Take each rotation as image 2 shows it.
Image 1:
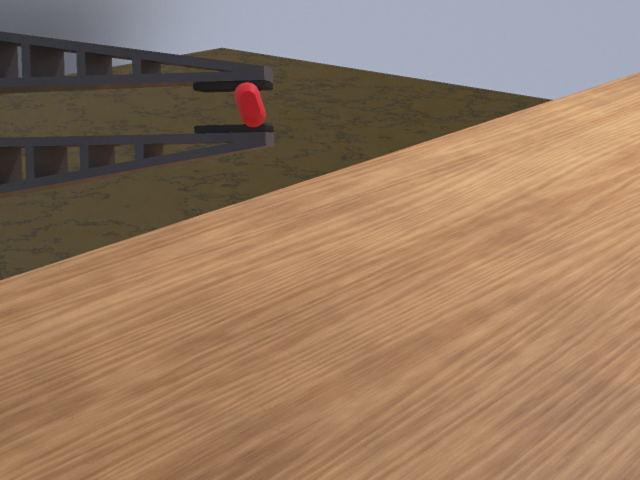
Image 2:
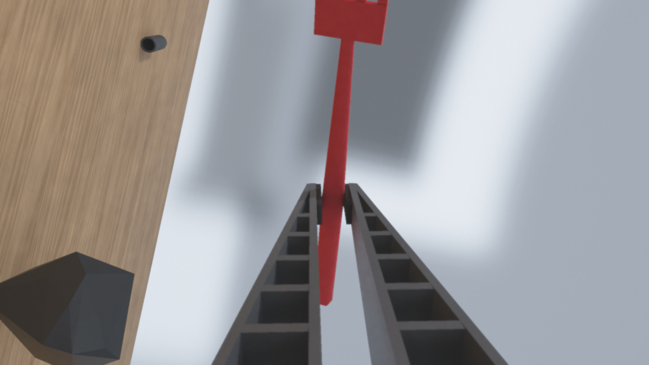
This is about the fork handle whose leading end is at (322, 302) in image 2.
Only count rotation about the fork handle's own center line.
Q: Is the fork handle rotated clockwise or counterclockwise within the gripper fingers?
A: clockwise

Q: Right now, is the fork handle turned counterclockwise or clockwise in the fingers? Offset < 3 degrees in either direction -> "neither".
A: clockwise

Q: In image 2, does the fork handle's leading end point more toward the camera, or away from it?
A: away
